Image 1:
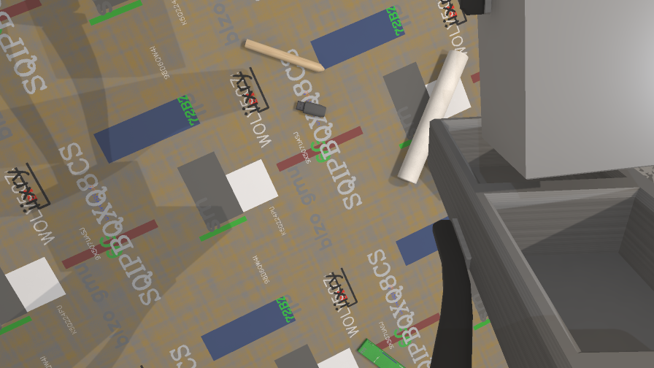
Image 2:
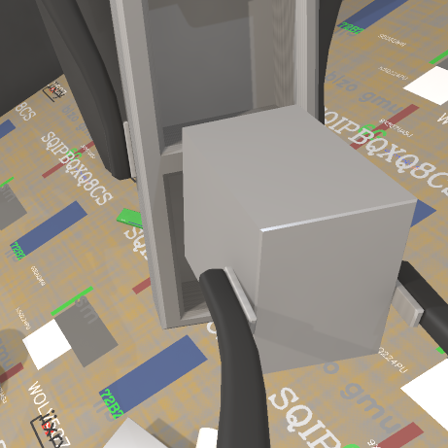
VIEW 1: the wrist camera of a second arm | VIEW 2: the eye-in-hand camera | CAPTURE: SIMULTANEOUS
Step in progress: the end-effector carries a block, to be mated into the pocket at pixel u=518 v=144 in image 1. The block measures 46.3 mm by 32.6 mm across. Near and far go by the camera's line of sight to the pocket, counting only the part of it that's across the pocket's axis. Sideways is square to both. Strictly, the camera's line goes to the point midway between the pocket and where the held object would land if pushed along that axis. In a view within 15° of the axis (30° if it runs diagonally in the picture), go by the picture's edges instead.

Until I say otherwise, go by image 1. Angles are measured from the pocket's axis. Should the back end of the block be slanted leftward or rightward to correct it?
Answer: It should be slanted rightward.

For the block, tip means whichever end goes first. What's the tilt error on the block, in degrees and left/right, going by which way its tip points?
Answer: 8° right

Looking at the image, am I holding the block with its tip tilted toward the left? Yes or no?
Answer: No

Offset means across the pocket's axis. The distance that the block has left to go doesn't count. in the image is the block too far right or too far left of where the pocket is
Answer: too far right

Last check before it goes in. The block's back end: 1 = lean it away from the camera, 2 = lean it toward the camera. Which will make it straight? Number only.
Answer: 2

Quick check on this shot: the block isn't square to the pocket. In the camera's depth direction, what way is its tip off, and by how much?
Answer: Toward the camera, 6°

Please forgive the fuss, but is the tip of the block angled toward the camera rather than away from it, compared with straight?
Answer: Yes

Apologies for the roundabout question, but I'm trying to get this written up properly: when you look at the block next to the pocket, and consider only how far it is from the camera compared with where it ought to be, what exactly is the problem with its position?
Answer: It's too close to the camera
